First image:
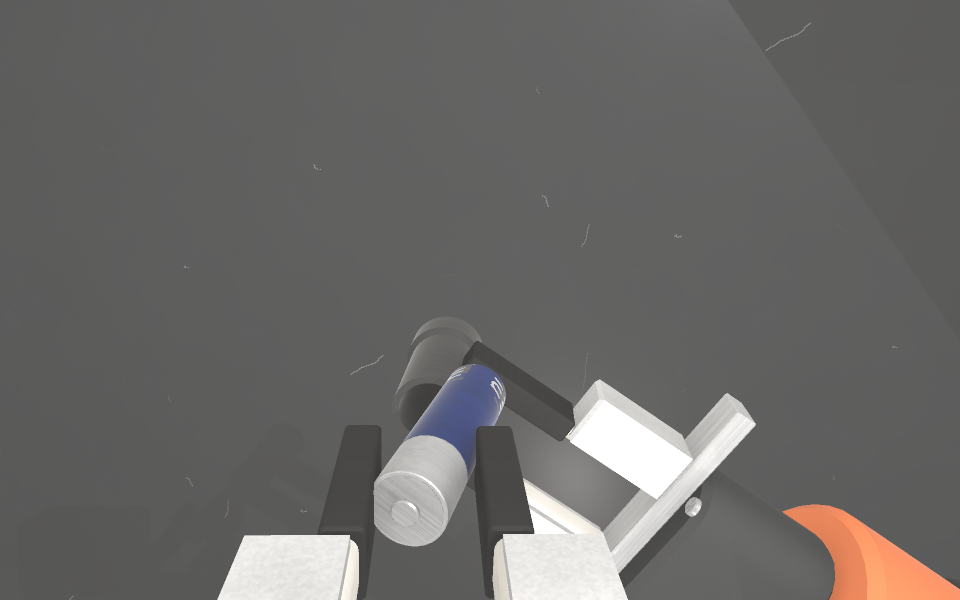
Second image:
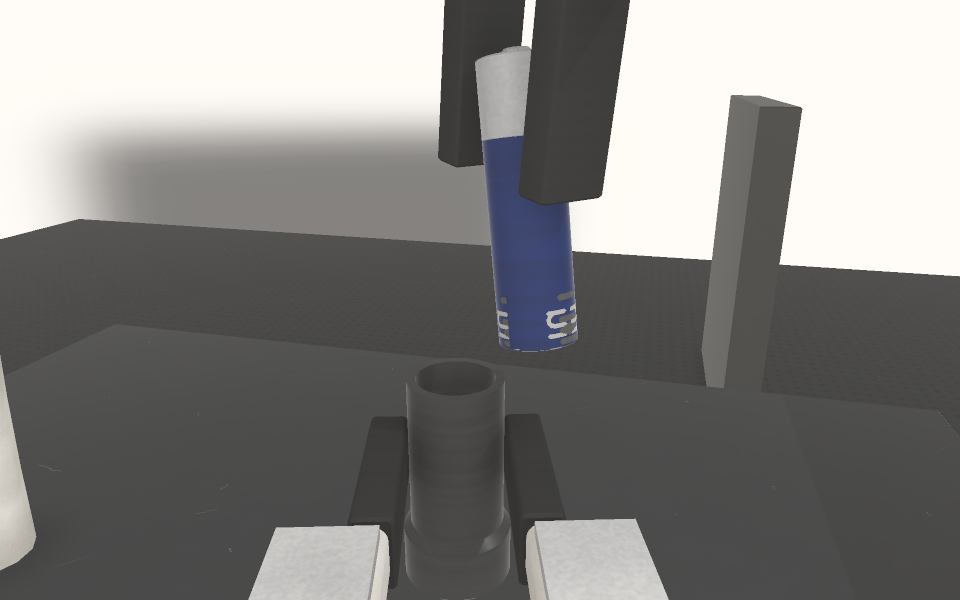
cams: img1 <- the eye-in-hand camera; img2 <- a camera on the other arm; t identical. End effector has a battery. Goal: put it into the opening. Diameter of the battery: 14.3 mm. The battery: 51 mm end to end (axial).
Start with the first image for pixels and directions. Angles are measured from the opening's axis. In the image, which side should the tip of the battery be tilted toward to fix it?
Left
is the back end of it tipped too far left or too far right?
left
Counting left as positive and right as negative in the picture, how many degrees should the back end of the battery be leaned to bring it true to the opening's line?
-9.4°
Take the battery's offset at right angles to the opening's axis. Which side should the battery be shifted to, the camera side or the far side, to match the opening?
The far side, 12.4 mm.
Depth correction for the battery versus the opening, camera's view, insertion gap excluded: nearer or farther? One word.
farther
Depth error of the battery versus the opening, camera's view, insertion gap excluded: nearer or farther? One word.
nearer
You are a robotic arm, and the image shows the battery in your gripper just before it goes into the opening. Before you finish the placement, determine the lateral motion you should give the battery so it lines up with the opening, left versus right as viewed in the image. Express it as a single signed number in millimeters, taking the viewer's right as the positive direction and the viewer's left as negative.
-10.0 mm
